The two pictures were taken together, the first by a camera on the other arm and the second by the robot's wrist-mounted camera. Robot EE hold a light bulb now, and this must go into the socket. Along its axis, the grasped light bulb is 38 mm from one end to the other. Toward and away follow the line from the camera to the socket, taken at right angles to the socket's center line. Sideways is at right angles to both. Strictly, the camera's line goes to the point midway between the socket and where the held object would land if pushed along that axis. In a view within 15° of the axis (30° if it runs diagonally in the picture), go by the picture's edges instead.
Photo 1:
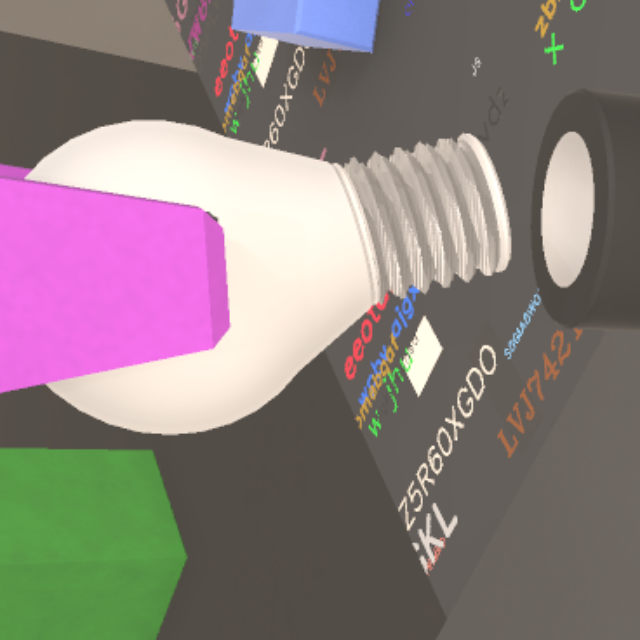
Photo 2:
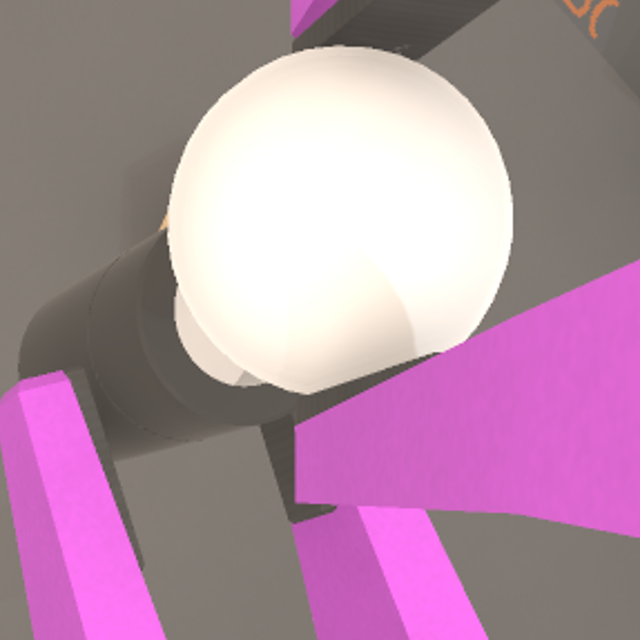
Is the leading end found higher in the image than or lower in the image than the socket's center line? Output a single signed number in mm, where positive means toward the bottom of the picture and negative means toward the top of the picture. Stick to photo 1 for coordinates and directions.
-0.2

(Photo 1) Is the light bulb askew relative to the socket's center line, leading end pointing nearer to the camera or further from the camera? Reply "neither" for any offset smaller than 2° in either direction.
neither

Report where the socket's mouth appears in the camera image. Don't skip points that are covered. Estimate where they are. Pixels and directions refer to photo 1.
(566, 210)

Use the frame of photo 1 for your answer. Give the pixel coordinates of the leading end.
(487, 202)

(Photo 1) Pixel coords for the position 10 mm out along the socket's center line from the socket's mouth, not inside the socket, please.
(453, 202)

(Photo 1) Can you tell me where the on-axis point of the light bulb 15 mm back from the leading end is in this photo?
(311, 245)

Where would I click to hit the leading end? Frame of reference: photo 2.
(277, 303)

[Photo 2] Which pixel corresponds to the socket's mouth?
(241, 314)

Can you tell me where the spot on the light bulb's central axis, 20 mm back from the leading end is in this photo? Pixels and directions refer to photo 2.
(321, 247)

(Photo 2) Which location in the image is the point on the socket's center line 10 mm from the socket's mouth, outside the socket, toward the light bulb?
(290, 293)

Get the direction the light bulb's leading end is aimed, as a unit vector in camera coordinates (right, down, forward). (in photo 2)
[-0.10, 0.03, 0.99]

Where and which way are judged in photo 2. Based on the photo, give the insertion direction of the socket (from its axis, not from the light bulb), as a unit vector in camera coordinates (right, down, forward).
[-0.38, 0.02, 0.92]

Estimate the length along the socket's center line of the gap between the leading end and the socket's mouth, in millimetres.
7.1

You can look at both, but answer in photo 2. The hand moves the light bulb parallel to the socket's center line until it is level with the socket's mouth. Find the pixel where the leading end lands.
(243, 317)

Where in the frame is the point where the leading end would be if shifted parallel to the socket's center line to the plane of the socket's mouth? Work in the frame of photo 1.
(567, 208)
